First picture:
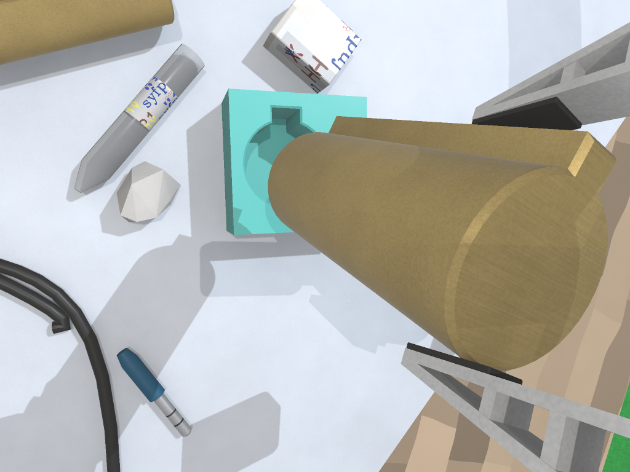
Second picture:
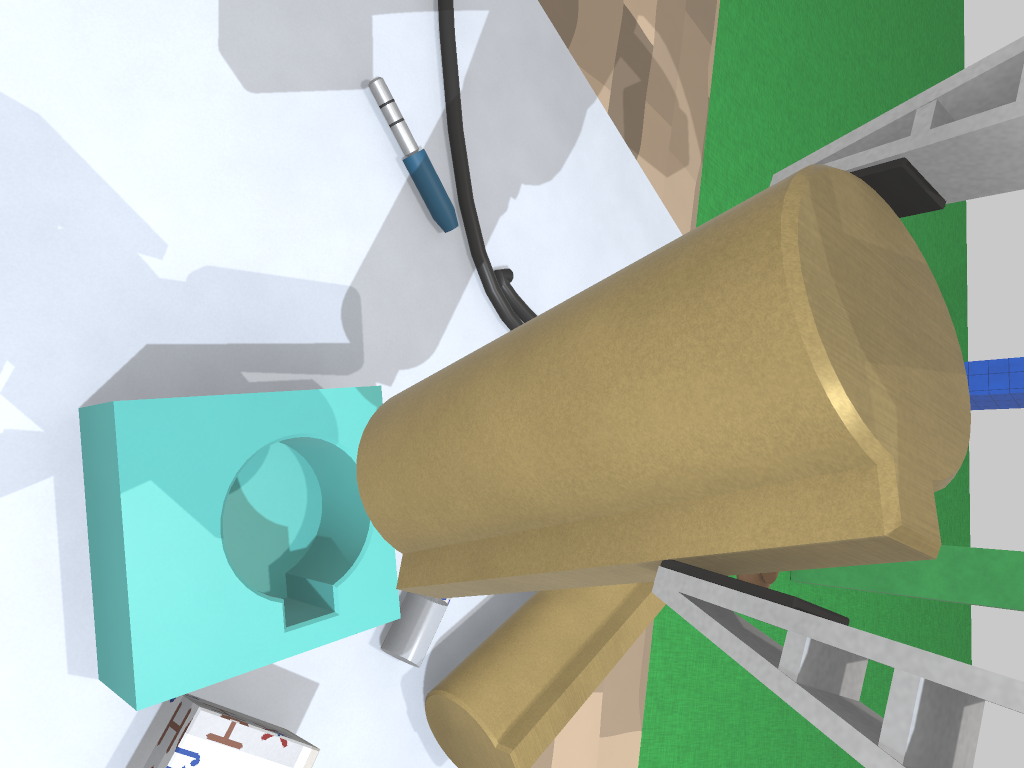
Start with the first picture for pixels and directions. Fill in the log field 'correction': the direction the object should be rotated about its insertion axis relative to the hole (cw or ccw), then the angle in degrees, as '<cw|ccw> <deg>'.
ccw 25

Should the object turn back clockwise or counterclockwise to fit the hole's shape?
counterclockwise

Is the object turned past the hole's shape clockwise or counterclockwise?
clockwise

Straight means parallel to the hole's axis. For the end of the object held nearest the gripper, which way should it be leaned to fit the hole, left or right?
left

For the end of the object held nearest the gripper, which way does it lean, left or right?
right

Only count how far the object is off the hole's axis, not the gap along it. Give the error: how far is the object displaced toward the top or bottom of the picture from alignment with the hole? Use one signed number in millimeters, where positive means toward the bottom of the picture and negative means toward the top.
+13 mm

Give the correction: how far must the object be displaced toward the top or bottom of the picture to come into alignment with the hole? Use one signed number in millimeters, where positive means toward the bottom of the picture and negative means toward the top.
-13 mm

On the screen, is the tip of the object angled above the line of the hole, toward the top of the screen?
Yes

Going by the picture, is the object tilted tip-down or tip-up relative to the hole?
tip-up

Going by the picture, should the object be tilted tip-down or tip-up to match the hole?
tip-down

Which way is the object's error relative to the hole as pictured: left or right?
Left

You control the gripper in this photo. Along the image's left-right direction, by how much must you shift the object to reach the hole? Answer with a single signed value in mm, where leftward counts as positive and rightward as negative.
-3 mm
